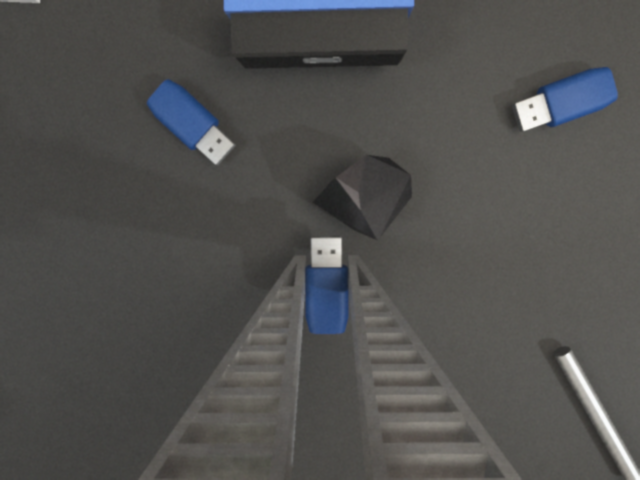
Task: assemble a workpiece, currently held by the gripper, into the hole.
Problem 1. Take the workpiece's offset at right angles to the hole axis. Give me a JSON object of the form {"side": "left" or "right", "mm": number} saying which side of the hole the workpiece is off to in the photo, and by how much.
{"side": "right", "mm": 1}

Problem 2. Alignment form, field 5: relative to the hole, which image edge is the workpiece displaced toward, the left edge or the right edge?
Right edge
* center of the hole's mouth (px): (322, 60)
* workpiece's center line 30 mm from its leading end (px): (327, 309)
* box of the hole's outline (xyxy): [305, 58, 339, 62]
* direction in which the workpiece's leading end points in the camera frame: [-0.01, -0.99, -0.13]
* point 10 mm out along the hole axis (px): (322, 87)
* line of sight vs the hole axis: 77 degrees
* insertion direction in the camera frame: [-0.01, -0.99, -0.13]
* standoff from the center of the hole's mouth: 68 mm
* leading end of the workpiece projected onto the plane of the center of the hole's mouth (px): (324, 60)
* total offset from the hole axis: 1 mm
